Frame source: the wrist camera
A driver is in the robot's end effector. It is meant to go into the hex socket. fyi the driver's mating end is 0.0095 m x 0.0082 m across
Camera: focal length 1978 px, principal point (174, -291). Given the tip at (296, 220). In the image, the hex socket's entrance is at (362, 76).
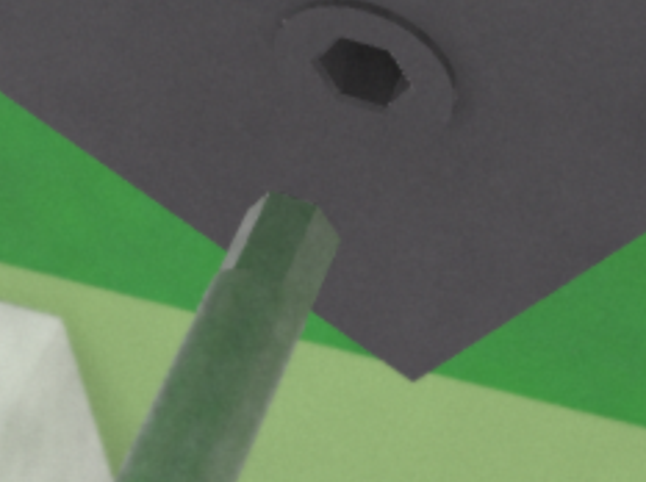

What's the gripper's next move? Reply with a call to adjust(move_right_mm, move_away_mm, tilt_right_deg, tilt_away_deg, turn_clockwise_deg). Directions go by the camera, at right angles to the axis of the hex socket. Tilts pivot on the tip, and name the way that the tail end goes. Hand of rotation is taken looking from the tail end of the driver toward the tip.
adjust(0.0, 0.0, 0, 0, 0)
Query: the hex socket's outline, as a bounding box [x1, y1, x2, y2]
[319, 42, 406, 109]
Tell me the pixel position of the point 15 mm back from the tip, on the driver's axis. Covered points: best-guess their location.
(237, 347)
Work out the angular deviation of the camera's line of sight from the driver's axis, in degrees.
55.6°
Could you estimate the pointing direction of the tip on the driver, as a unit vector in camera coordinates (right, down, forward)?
[0.40, -0.58, 0.71]
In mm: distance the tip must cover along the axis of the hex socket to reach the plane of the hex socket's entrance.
19.3 mm
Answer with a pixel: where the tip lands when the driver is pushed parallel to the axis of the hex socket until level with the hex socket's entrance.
(362, 76)
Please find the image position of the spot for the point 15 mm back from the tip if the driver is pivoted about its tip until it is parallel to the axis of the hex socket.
(237, 347)
